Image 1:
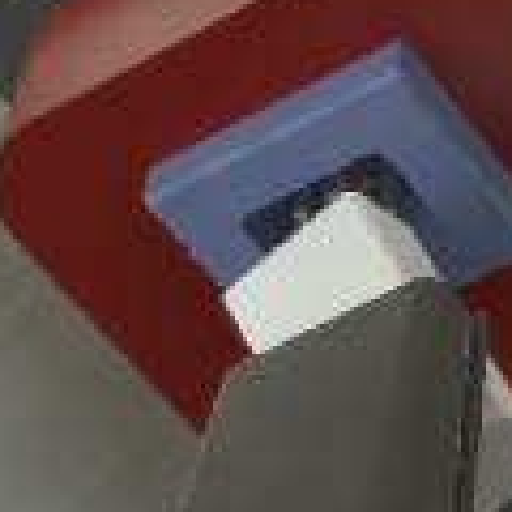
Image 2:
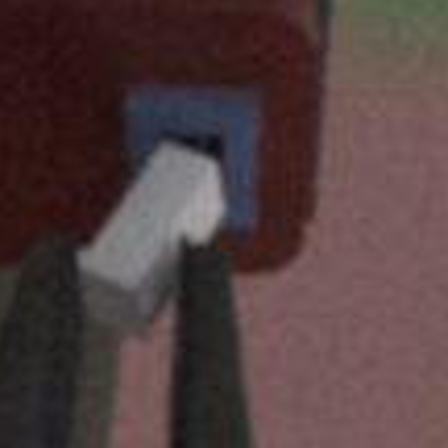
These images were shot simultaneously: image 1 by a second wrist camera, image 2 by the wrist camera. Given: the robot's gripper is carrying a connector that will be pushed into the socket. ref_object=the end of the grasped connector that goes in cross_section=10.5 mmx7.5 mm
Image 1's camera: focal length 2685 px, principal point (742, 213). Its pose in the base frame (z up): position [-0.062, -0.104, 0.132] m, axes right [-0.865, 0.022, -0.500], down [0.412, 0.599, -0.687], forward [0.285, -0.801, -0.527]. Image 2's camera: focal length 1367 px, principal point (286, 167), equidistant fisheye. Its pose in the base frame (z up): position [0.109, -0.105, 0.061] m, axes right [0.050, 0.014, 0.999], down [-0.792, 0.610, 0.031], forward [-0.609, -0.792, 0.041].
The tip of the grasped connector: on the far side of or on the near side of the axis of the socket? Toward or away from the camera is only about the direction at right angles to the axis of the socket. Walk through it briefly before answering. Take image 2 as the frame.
Image 2: tip at (194, 176), socket at (191, 169)
Image 1: tip at (316, 260), socket at (343, 228)
Let g be the gap along the axis, d the offset away from image 2's camera, and s the offset to the right in image 2
s ≈ 0.5 mm
In image 2 it looks 0.8 mm out along the axis: 0.61 g + 0.79 d = 0.8
In image 1 it looks 2.2 mm out along the axis: 0.61 g - 0.51 d - 0.61 s = 2.2
Solving: g = 3.0 mm, d = -1.3 mm
Answer: Near side
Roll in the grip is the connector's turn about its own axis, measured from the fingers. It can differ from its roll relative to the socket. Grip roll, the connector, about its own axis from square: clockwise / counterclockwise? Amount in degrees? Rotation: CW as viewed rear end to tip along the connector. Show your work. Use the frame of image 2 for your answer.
Across its tip, its midline runs from (167, 166) to (222, 187)
Square in the fingers, that would run from (167, 163) to (222, 189)
So it's rolled about 7° counterclockwise
Answer: 7° counterclockwise
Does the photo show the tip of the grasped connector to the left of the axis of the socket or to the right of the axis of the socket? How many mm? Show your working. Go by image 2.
Tip at (194, 176), socket at (191, 169)
Gap along the axis ≈ 3.0 mm
Pushed straight in, it lands at (195, 161)
Its miss has a component of 4.1 px right
Scale that way ≈ 8.22 px/mm
Offset = 4.1 / 8.22 = 0.5 mm
Answer: 0.5 mm right
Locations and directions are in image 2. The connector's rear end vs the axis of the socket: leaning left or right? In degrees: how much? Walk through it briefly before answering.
Tip at (194, 176)
10 mm back along its center line: (152, 240)
If it were straight, that would be at (191, 231)
The difference has a component of 38.5 px left
At about 8.69 px/mm, that's 38.5 / 8.69 = 4.4 mm
Its rear end leans asin(4.4 / 10) = 26° that way, so its tip points right
Answer: 26° left
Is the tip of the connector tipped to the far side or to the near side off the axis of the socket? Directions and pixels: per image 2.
Near side
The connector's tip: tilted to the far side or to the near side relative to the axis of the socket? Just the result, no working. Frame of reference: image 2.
Near side
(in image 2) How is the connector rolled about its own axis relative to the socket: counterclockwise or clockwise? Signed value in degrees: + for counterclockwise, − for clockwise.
+2
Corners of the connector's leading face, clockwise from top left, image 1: (217, 294), (349, 184), (412, 227), (285, 333)
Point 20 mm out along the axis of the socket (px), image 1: (309, 443)
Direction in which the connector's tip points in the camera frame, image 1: [-0.50, -0.70, 0.52]
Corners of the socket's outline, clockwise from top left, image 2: (158, 132), (224, 134), (222, 205), (159, 203)
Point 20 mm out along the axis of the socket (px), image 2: (183, 281)
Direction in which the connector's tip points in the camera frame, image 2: [0.46, -0.73, 0.51]
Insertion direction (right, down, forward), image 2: [-0.01, -0.61, 0.79]
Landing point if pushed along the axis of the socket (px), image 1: (321, 230)
